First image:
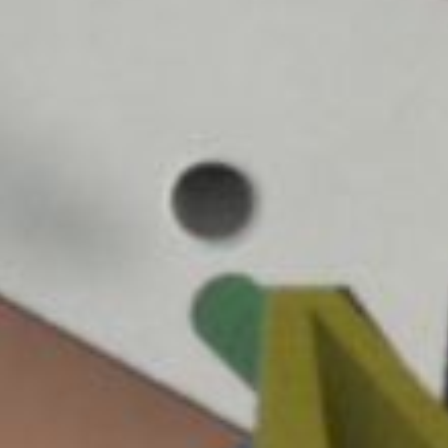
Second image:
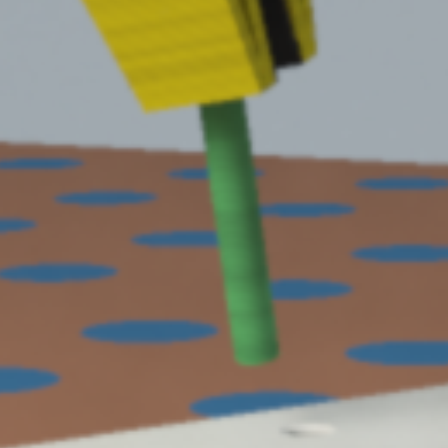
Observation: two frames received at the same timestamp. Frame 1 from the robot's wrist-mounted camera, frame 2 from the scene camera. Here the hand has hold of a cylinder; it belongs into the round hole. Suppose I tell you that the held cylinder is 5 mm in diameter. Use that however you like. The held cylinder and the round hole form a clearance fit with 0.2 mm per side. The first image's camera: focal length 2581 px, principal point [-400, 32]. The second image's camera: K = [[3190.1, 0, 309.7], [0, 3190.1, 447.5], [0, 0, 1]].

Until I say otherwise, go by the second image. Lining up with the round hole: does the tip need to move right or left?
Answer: Right

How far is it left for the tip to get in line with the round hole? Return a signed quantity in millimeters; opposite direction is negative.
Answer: -5.5
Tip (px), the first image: [230, 312]
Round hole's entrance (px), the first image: [211, 202]
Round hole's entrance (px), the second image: [307, 430]
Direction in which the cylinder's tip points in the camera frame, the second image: [0.12, 0.91, 0.41]
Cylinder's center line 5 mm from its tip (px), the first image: [250, 330]
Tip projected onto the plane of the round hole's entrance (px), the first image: [231, 285]
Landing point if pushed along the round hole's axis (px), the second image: [258, 428]

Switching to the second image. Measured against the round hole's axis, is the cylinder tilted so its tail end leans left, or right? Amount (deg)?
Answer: Left, 7°
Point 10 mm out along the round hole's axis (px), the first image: [209, 230]
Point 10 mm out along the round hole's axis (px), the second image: [306, 341]

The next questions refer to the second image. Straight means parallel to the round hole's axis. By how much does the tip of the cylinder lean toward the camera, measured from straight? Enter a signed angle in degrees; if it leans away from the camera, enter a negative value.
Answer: -12°
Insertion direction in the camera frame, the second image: [0.01, 0.98, 0.20]
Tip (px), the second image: [257, 356]
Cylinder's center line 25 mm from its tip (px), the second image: [227, 144]
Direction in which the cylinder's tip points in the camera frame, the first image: [0.00, -0.11, 0.99]

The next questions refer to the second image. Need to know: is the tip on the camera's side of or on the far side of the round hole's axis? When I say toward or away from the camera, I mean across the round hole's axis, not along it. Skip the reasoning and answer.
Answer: Far side

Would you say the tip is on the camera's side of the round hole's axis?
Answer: No

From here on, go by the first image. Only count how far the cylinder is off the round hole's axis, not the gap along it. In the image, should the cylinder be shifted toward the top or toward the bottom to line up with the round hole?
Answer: Toward the top
